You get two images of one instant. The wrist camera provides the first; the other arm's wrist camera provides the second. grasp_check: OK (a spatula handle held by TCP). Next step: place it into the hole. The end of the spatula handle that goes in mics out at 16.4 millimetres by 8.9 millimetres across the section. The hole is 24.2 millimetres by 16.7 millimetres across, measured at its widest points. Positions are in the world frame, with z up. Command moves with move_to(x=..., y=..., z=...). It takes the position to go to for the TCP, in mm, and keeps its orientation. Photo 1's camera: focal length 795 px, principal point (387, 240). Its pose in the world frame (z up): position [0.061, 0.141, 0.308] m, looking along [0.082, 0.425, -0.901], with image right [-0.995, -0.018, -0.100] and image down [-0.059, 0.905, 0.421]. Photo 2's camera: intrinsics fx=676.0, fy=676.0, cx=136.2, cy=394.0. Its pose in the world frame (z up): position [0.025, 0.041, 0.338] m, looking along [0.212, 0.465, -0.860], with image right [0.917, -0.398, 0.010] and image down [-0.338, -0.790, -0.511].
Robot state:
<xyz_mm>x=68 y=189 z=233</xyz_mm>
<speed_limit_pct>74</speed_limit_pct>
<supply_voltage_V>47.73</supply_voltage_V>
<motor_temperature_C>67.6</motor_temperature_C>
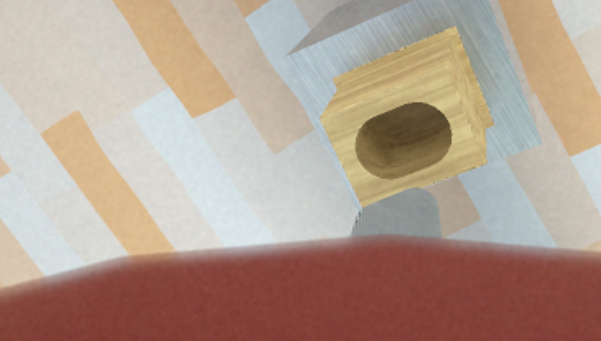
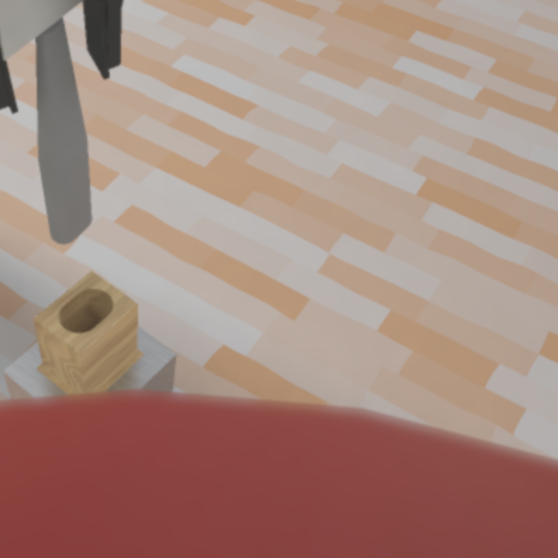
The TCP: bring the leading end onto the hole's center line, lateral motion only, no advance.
move_to(x=71, y=189, z=233)

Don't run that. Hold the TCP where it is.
move_to(x=68, y=189, z=233)
